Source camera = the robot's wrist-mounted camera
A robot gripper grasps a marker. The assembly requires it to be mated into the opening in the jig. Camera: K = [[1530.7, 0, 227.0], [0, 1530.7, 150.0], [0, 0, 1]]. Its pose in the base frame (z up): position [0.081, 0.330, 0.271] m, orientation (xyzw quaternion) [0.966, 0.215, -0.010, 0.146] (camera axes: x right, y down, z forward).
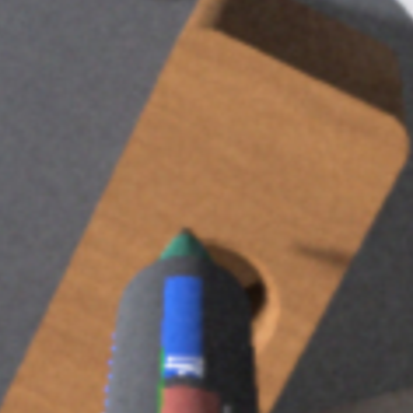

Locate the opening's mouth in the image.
(209, 304)

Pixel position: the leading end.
(186, 232)

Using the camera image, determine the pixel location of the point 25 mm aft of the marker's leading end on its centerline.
(185, 295)

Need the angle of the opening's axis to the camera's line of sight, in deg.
22.5

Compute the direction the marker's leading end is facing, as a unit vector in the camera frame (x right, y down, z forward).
[-0.02, -0.29, 0.96]

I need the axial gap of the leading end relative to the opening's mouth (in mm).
8

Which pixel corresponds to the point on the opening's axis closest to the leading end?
(204, 325)

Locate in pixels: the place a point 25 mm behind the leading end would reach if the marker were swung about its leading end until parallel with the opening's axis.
(166, 293)

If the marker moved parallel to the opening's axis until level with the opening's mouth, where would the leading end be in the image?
(192, 214)

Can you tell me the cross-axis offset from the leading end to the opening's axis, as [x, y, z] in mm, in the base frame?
[8.5, -12.5, 0.0]

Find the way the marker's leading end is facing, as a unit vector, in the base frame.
[-0.10, -0.03, -0.99]

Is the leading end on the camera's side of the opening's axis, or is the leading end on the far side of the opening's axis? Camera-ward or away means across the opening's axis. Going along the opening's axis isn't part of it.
Camera's side

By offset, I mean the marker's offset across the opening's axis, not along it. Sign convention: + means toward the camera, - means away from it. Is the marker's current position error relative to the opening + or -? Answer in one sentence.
The error is +.

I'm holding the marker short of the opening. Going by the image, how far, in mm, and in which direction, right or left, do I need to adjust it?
6 mm, right

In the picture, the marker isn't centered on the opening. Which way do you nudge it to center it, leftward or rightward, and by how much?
Rightward, 6 mm

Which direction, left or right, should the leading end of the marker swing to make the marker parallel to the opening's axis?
Right

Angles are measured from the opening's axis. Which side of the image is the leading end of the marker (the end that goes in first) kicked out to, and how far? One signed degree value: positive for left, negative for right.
5.7°

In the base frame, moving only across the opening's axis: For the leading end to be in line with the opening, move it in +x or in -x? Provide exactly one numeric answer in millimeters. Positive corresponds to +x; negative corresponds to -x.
+9
